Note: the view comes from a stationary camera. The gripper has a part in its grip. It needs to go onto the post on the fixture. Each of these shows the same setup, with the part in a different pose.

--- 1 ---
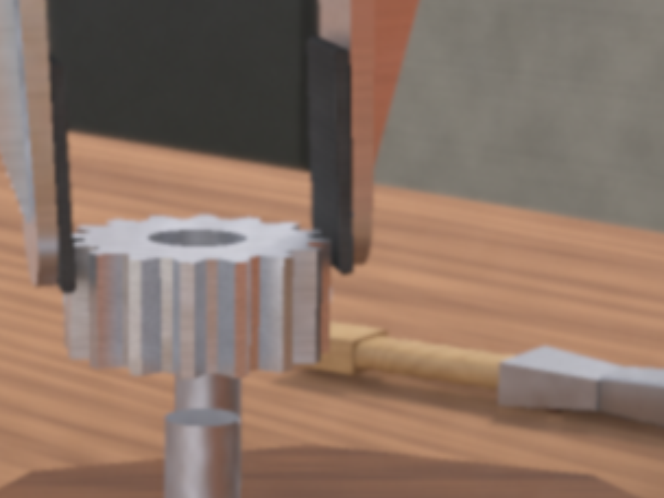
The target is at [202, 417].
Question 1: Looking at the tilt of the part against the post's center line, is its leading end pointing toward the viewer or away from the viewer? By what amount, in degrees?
0°
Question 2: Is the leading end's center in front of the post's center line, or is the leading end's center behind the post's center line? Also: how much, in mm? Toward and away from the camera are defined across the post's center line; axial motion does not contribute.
0.6 mm behind
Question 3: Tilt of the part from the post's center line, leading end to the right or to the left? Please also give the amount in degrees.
0°

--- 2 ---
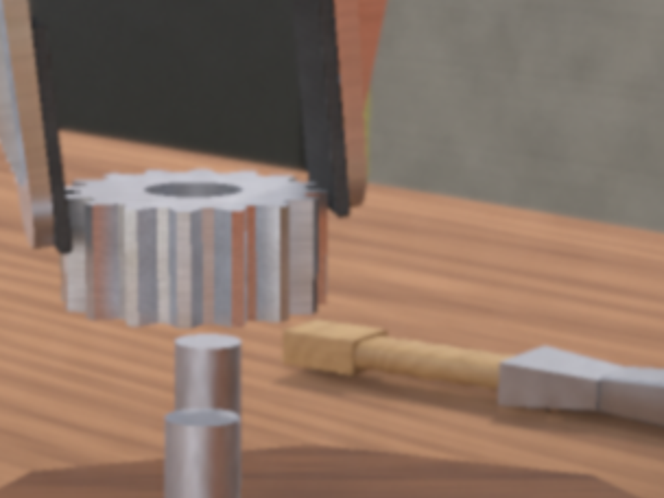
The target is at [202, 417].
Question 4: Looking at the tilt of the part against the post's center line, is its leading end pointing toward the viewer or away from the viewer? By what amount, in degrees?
0°
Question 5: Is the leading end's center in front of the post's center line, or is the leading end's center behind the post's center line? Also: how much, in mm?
1.7 mm behind
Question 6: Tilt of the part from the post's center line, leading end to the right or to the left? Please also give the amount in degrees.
0°

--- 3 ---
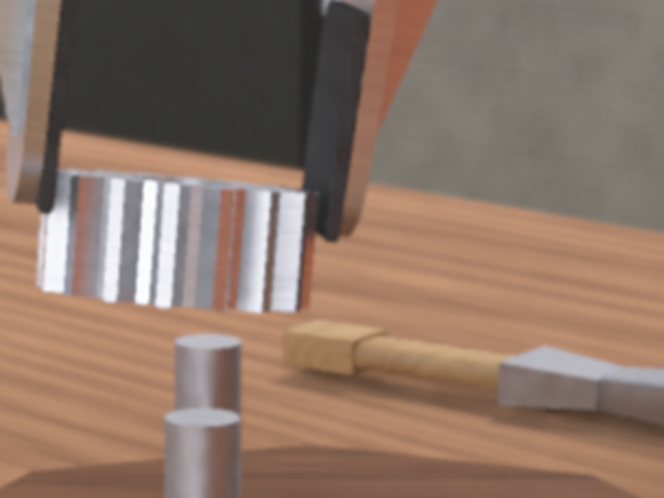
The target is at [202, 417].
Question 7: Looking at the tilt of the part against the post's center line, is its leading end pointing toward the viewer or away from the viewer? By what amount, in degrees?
7° toward
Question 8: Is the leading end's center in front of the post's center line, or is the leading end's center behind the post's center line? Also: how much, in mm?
6.6 mm in front
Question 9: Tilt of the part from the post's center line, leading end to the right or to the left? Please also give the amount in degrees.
4° left

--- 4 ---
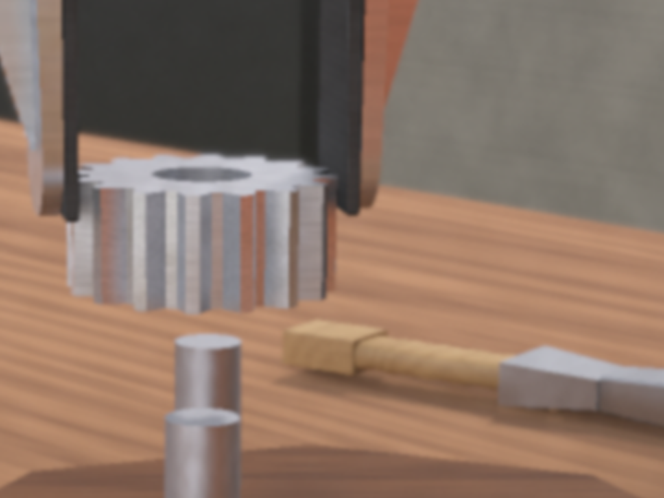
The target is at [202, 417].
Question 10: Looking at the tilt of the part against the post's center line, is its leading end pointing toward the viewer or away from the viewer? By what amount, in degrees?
0°
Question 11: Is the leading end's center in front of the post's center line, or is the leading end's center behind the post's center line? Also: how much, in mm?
0.0 mm
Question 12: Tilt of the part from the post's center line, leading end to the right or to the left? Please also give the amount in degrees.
0°

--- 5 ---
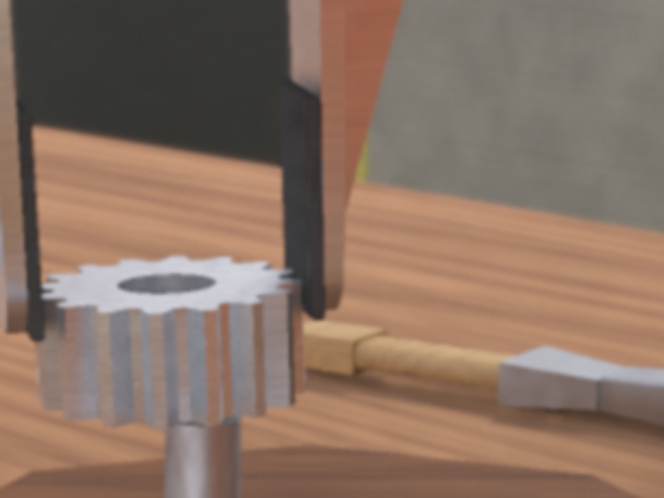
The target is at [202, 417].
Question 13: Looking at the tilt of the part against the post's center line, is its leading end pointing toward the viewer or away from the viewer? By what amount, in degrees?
1° away
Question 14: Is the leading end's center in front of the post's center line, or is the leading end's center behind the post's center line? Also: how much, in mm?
2.9 mm in front
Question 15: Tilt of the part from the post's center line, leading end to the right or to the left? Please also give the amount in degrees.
2° right

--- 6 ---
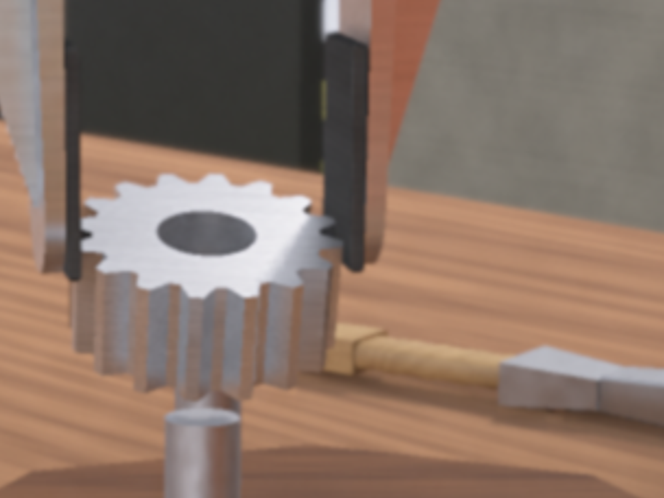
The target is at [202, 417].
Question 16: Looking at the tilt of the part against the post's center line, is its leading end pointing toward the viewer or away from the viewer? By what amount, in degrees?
17° away
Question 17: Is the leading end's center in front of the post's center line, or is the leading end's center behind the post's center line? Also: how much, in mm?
1.1 mm in front
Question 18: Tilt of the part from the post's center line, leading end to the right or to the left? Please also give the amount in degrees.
2° left

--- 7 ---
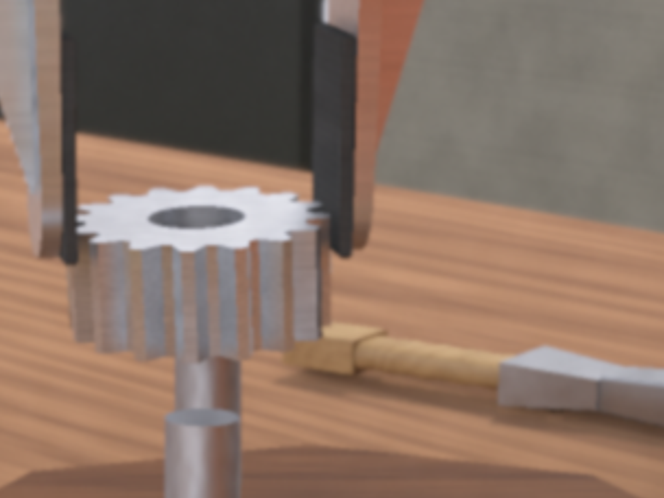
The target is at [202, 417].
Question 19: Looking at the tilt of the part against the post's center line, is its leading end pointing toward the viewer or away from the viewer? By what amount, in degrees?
4° away
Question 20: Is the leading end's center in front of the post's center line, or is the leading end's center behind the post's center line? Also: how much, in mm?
5.6 mm behind
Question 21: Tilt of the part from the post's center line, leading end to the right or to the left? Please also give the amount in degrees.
2° right

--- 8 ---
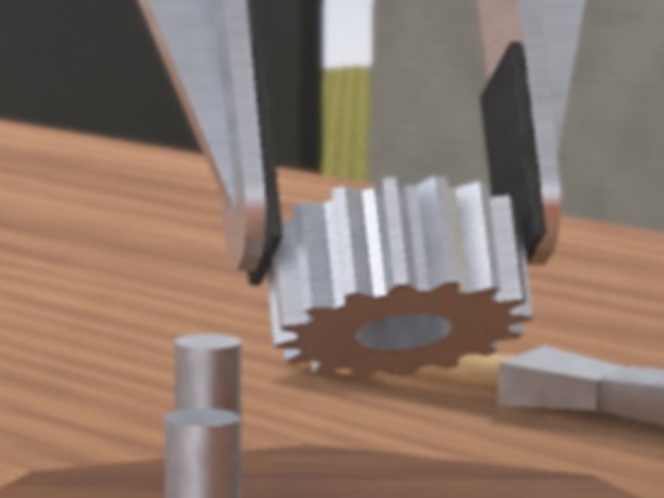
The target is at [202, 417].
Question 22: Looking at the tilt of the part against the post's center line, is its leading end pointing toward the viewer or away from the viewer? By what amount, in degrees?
33° toward
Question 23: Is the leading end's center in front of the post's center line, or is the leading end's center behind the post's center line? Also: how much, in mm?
7.6 mm behind
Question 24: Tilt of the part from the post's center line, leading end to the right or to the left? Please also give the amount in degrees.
6° right
